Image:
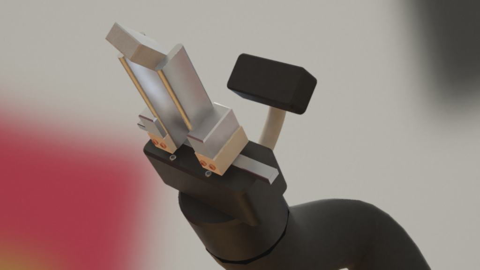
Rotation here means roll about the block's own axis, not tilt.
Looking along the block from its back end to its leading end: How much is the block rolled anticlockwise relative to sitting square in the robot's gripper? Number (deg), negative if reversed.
17
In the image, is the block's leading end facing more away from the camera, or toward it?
toward
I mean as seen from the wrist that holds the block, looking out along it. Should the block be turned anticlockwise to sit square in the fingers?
no
